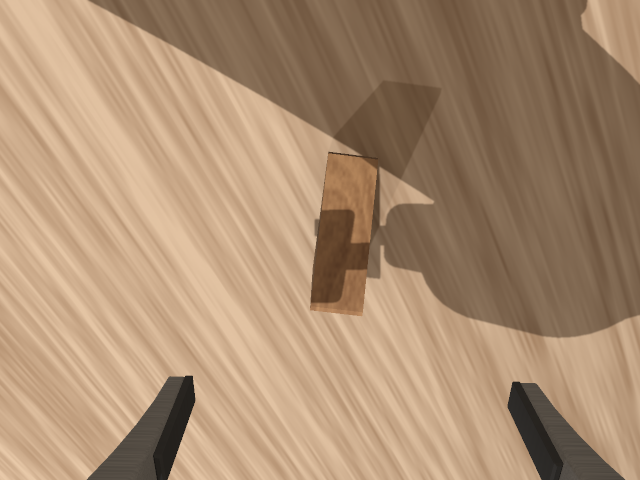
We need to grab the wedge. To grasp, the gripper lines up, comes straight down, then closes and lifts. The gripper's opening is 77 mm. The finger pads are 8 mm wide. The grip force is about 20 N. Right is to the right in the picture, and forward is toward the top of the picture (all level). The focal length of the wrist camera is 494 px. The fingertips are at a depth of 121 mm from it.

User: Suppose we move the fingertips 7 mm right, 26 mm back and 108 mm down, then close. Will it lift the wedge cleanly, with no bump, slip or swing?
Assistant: Yes.

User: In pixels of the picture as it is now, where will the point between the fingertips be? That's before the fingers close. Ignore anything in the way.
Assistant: (355, 277)

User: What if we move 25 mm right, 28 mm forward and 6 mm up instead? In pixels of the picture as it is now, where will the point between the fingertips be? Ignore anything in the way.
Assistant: (475, 303)

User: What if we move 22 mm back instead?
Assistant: (349, 457)

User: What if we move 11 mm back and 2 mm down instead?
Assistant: (349, 416)

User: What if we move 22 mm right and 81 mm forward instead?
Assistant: (484, 33)
